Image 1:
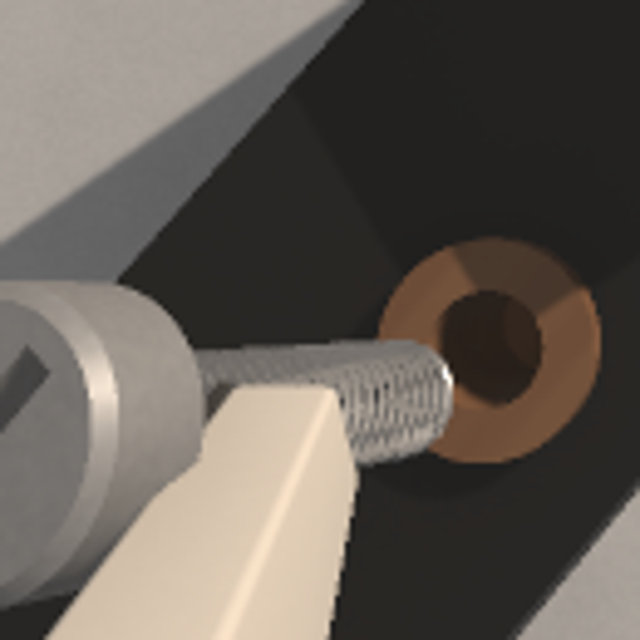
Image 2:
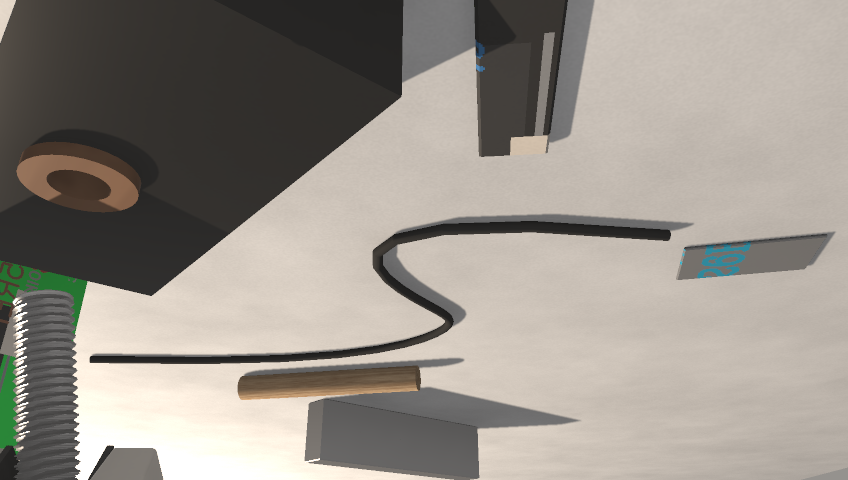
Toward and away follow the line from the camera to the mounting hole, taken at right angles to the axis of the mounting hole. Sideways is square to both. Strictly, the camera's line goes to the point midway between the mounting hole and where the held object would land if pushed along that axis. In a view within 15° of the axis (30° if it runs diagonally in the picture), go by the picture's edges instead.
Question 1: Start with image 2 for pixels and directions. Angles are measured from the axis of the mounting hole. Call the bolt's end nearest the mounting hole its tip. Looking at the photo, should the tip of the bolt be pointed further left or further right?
It should be pointed further right.
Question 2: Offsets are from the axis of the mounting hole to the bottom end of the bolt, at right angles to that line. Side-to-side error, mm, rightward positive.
-0.7 mm
